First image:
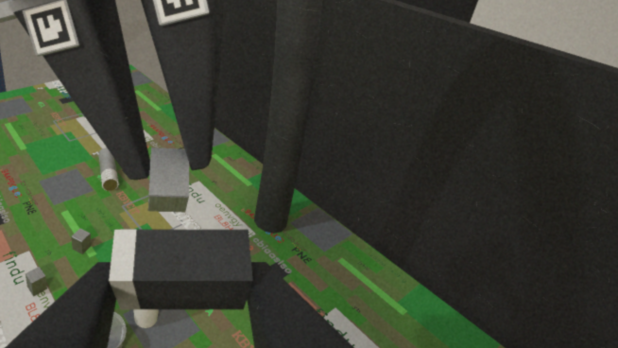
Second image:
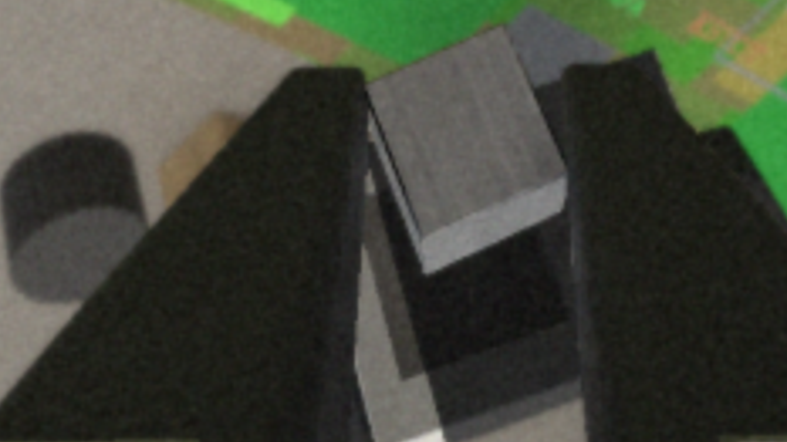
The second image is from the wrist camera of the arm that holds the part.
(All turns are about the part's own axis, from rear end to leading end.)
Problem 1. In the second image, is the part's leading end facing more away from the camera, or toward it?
Away
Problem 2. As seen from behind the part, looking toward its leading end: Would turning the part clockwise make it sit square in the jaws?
Yes
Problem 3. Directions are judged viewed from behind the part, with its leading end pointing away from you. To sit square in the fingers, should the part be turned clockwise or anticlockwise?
Clockwise
